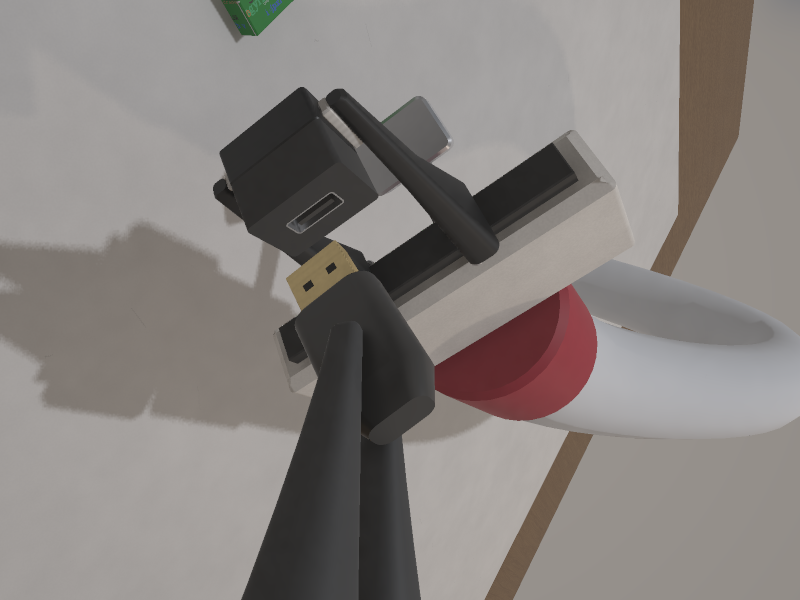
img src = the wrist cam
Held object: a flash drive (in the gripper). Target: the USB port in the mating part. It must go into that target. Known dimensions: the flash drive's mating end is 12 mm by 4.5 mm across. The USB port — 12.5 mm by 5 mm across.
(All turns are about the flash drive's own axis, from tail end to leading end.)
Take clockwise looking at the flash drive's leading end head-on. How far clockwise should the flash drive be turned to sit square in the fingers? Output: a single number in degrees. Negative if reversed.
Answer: -5
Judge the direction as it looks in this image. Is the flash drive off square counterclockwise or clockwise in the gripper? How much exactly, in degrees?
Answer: Counterclockwise, 5 degrees
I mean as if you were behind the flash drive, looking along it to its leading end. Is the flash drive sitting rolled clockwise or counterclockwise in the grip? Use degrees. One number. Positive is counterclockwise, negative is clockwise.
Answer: 5
